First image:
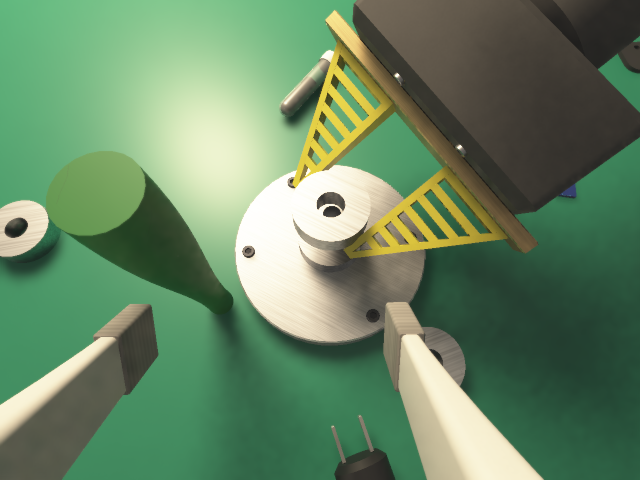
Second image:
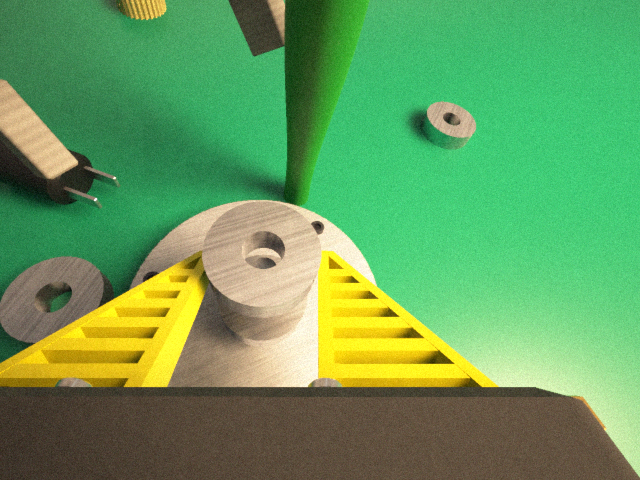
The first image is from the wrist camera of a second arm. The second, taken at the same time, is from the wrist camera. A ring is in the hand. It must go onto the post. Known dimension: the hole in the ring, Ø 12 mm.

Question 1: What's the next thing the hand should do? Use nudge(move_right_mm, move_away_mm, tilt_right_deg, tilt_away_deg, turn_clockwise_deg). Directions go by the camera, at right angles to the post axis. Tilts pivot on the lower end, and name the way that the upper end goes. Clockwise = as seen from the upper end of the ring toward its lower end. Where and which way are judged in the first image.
nudge(0.7, 1.1, 0, 0, 0)
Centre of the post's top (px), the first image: (332, 213)
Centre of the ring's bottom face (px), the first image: (330, 215)
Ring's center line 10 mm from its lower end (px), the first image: (330, 205)
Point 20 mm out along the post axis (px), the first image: (333, 191)
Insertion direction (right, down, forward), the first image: [-0.01, 0.36, 0.93]
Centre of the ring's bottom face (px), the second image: (263, 265)
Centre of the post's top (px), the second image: (264, 269)
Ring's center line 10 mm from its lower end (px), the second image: (263, 250)
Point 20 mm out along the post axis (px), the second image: (264, 237)
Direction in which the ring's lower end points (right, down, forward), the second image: [-0.15, 0.50, 0.86]
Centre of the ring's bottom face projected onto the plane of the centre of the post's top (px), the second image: (263, 265)
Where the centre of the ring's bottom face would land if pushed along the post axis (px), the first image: (330, 216)
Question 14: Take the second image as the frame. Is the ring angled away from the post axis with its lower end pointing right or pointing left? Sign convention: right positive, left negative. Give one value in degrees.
0
